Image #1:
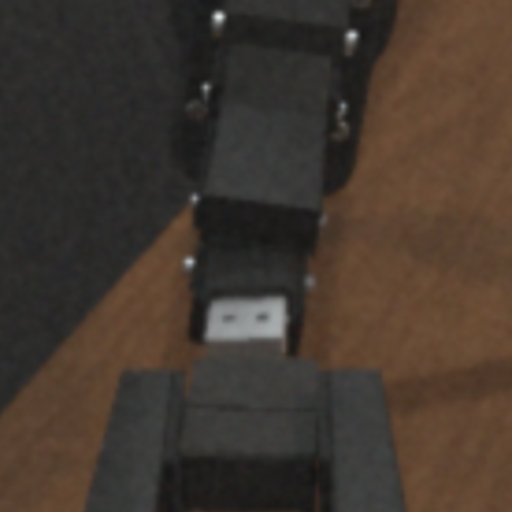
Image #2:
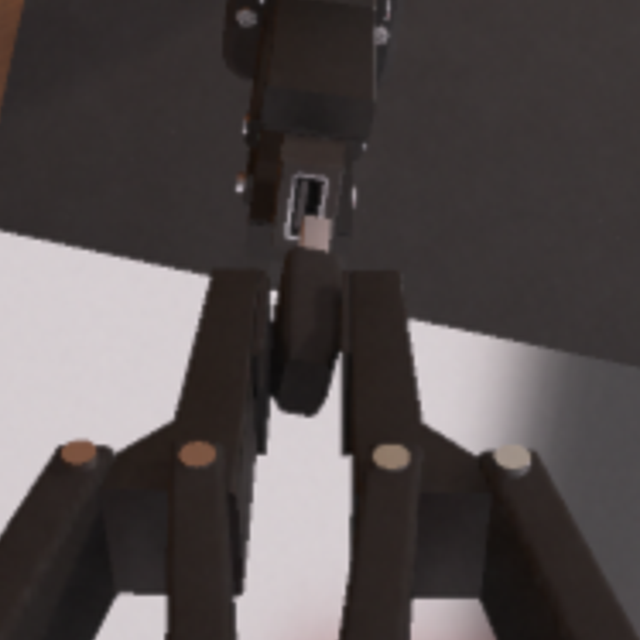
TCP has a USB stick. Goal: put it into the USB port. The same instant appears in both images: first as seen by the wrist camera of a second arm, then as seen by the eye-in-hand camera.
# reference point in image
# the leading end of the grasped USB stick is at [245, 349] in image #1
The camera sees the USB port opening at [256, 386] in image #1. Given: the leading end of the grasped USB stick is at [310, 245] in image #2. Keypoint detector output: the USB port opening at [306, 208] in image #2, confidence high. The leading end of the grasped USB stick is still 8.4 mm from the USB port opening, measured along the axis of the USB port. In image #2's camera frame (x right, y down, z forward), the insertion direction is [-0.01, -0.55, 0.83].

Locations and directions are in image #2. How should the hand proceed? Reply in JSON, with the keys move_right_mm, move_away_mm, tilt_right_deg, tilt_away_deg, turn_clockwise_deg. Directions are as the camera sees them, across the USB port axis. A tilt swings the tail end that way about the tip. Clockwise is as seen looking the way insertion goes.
{"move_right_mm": -1.1, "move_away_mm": -2.3, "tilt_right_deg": 0, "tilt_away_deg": 0, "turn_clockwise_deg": -4}

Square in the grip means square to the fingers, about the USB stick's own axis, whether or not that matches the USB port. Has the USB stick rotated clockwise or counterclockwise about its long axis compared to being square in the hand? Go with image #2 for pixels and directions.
Clockwise

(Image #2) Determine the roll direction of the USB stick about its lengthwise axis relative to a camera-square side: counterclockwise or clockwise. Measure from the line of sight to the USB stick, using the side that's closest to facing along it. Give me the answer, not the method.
Clockwise
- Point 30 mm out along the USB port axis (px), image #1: [265, 286]
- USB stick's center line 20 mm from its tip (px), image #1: [252, 284]
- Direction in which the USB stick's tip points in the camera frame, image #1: [-0.03, 0.54, -0.84]
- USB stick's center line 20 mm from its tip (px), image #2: [306, 313]
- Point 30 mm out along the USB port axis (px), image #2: [300, 307]
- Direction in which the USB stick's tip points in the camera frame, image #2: [0.00, -0.55, 0.84]
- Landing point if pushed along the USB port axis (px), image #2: [311, 219]
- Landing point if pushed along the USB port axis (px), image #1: [241, 379]

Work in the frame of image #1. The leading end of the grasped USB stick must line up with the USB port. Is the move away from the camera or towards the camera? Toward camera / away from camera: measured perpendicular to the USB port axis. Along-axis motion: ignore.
Away
